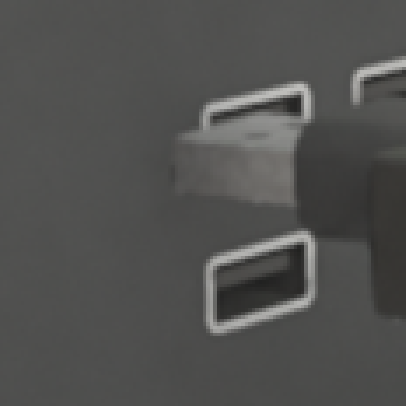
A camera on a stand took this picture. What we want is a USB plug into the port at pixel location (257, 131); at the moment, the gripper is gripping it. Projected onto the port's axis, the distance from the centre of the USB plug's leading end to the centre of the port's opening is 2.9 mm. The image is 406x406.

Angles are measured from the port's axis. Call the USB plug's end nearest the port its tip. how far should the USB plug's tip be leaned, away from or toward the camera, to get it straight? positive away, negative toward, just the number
+4°
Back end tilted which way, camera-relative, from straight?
Away from the camera.
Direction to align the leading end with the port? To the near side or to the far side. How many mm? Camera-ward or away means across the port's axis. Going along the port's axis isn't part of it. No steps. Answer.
Far side, 9 mm
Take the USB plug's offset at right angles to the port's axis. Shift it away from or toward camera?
Away
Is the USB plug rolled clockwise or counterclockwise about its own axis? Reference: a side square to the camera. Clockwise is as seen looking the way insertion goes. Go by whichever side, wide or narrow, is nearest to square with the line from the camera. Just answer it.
Counterclockwise
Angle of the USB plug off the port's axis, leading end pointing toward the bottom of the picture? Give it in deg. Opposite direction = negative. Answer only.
+2
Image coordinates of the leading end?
(216, 153)
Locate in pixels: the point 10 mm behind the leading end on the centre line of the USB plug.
(324, 163)
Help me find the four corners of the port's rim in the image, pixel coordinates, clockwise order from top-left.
(207, 112), (304, 90), (305, 150), (208, 174)
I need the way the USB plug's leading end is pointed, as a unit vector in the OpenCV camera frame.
[-0.89, -0.10, 0.44]
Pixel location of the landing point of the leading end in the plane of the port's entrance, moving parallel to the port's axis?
(187, 149)
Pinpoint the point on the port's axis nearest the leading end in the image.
(286, 135)
